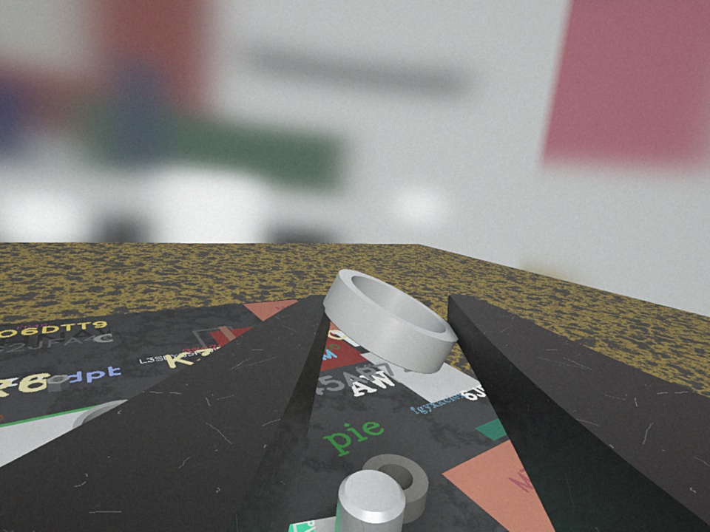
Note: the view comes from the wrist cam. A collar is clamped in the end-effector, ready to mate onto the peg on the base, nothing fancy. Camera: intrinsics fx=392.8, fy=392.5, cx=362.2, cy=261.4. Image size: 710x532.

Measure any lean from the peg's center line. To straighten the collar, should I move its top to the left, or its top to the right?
Top to the left
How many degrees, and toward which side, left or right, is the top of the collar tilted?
21.7 degrees, right
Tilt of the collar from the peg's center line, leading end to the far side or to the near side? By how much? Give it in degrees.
near side, 2.8 degrees
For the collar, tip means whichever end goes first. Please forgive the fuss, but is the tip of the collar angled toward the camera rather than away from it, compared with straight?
Yes
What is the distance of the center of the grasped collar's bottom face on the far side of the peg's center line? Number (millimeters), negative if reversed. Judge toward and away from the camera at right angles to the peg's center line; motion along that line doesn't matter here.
3.2
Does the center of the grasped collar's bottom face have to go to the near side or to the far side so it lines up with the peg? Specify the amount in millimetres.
near side, 3.2 mm
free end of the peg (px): (372,489)
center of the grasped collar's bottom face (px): (381,332)
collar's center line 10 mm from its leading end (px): (395,307)
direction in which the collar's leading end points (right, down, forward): [-0.47, 0.87, 0.16]
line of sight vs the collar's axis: 73.3 degrees
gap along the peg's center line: 57.3 mm
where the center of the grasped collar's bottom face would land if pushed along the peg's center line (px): (363,481)
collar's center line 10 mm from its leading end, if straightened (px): (384,304)
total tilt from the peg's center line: 21.9 degrees
